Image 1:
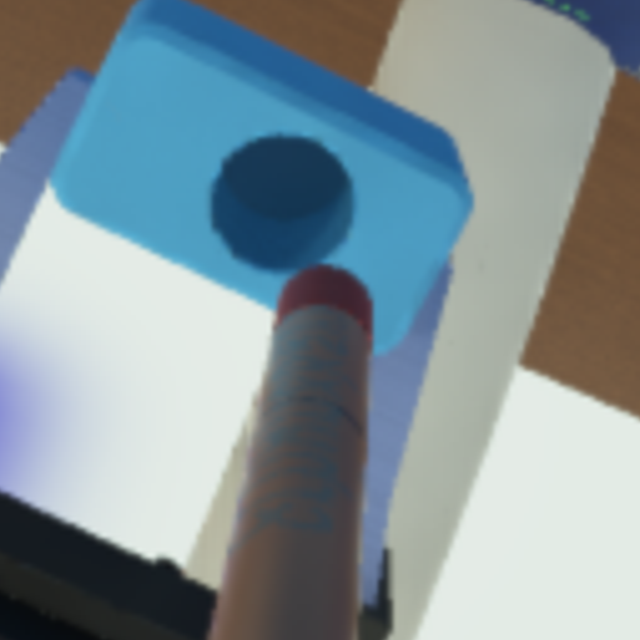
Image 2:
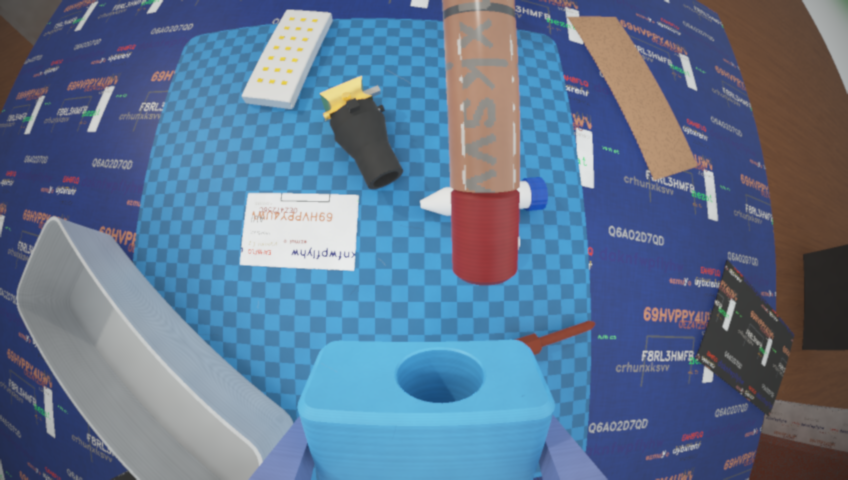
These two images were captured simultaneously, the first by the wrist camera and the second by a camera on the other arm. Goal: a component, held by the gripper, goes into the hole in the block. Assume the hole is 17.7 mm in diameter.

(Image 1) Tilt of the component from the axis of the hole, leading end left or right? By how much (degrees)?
3 degrees right
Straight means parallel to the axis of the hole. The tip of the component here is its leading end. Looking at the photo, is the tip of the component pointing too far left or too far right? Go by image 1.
It's pointing too far right.
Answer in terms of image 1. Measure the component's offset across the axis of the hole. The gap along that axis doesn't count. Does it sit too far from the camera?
Yes.
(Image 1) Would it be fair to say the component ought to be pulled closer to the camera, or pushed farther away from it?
pulled
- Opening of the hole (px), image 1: x=283, y=204
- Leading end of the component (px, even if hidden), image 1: x=325, y=308
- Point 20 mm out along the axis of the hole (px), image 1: x=281, y=251
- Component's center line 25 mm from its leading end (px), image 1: x=315, y=390
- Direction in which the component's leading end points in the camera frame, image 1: [0.08, -0.37, 0.93]
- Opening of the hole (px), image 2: x=440, y=372
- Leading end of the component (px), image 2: x=484, y=273
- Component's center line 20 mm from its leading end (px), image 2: x=484, y=153
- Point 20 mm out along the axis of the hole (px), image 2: x=442, y=282
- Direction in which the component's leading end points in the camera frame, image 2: [0.05, 0.94, 0.33]
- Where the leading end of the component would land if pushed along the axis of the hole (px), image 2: x=476, y=380
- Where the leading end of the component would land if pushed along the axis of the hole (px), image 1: x=323, y=249
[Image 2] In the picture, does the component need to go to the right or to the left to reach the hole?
It needs to go to the left.
